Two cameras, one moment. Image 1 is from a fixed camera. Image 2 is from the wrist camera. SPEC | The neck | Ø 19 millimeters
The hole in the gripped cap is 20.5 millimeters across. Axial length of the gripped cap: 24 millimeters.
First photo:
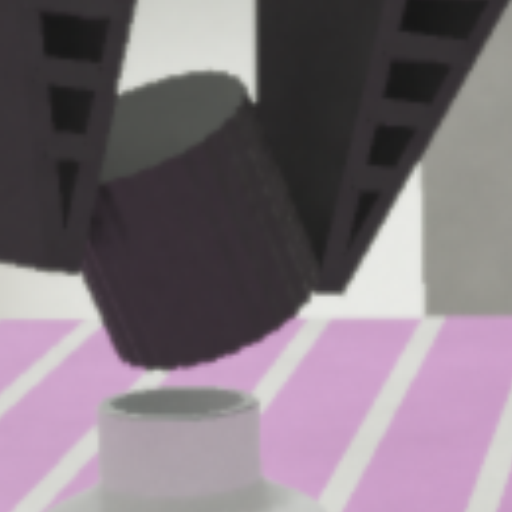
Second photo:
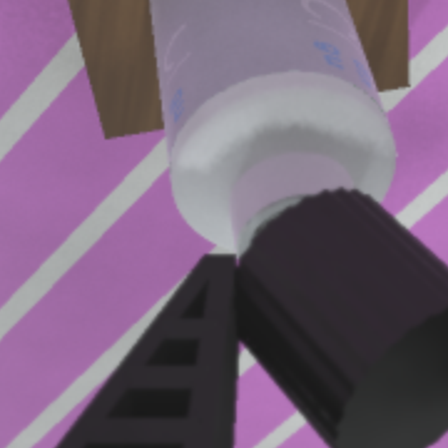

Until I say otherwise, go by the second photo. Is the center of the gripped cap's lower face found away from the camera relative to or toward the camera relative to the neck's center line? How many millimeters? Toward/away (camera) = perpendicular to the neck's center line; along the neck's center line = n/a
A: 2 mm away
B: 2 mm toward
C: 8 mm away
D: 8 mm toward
D
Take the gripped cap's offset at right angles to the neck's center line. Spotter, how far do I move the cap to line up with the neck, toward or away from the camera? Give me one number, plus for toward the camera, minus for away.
-8 mm
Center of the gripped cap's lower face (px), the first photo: [217, 310]
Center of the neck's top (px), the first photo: [177, 401]
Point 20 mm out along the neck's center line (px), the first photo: [170, 231]
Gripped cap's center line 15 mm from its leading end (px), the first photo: [169, 197]
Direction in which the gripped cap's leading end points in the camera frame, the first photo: [0.37, 0.82, 0.44]
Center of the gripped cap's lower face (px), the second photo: [307, 268]
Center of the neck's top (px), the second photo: [302, 243]
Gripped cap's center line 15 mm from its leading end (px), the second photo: [376, 340]
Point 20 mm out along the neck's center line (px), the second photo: [327, 354]
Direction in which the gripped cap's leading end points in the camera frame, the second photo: [-0.58, -0.50, 0.65]
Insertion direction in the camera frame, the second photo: [-0.19, -0.64, 0.75]
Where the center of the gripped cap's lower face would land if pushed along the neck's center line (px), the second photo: [292, 206]
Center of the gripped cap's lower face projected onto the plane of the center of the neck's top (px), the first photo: [221, 410]
